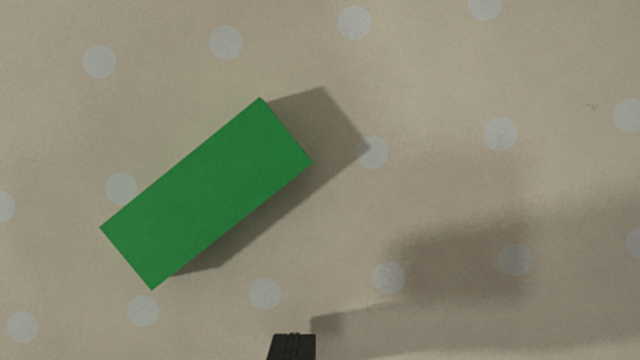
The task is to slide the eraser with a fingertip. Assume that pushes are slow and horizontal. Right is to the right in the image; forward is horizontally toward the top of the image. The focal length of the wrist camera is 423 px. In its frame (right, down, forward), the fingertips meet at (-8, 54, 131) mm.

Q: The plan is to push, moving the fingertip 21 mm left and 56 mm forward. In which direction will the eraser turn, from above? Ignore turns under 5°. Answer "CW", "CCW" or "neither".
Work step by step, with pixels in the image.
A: The push goes from (294, 355) to (225, 173).
In the image, it goes mostly up.
The center of mass is at (210, 193).
The push's line passes right of the center of mass.
Pushing up, right of the center of mass, turns it counterclockwise.
Answer: CCW

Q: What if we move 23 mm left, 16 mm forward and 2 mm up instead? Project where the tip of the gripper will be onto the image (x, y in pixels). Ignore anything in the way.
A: (219, 307)
